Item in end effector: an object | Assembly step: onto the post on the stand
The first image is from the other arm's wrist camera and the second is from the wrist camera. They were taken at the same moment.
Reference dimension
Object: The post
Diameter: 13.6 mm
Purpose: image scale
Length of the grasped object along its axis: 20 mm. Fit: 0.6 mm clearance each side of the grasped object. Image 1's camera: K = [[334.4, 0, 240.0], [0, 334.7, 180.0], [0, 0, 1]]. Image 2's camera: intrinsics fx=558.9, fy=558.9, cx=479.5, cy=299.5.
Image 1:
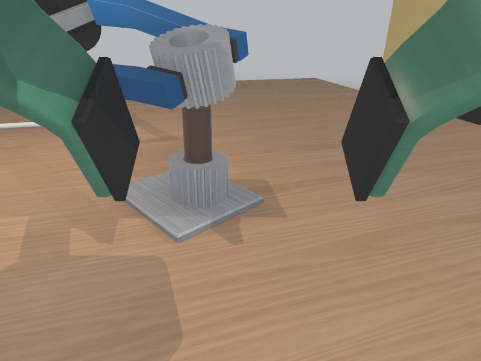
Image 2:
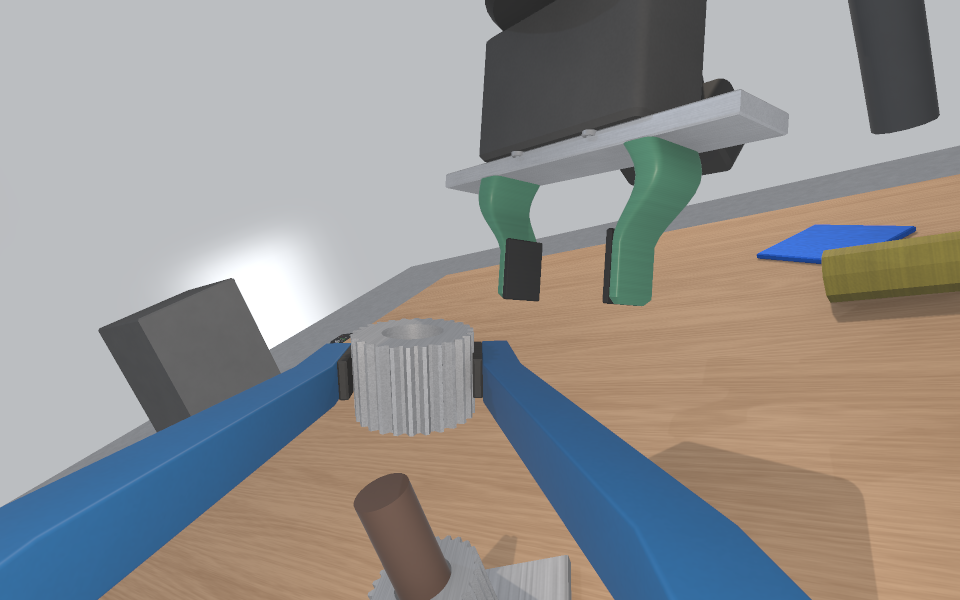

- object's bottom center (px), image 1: (200, 89)
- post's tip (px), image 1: (196, 105)
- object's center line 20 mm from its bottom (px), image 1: (189, 39)
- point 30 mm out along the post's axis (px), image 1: (193, 34)
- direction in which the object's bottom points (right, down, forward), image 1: [0.12, 0.72, 0.68]
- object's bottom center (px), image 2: (415, 411)
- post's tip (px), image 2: (381, 491)
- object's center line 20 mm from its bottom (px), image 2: (412, 332)
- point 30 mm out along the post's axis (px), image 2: (327, 378)
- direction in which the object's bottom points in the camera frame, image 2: [0.01, 0.98, 0.19]
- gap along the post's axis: 10.4 mm
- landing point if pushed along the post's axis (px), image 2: (431, 446)
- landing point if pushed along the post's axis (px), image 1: (200, 114)
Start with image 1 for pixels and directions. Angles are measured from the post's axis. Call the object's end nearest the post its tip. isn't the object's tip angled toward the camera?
no
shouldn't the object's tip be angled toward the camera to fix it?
yes
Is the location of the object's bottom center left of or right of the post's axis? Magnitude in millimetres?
right, 1.9 mm
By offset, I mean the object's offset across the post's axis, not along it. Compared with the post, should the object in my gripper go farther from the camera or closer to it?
It should go farther from the camera.
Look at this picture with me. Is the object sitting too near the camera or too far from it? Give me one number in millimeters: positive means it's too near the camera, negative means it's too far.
+17.4 mm
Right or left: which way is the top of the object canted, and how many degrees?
Left, 10 degrees
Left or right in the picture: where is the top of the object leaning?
Left
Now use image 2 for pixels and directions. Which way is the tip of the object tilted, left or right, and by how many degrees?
Left, 20 degrees
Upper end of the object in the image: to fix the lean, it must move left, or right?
left
